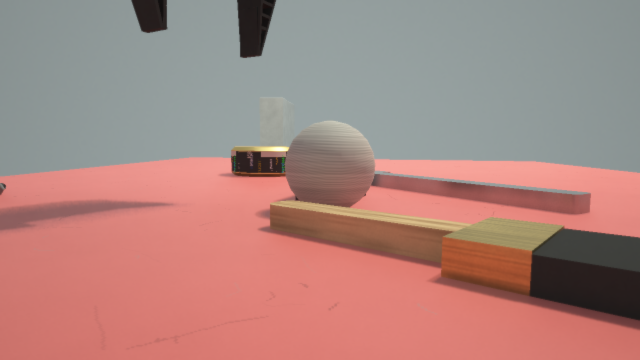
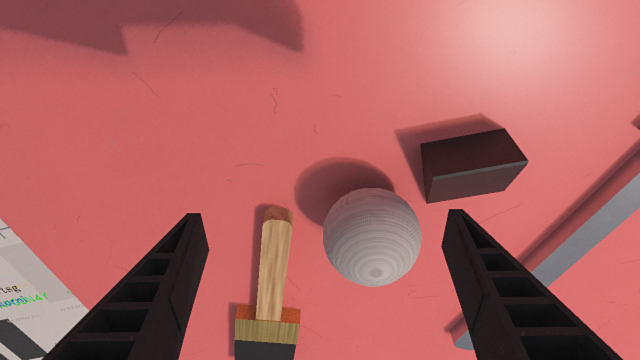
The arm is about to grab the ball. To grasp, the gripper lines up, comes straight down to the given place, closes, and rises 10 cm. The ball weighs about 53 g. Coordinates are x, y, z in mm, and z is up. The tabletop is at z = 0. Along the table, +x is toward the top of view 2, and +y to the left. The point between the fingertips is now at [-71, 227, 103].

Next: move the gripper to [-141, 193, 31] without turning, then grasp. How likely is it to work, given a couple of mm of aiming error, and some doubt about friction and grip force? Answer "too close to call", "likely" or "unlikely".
likely

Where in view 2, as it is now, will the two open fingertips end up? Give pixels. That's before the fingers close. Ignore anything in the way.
[313, 237] and [452, 235]
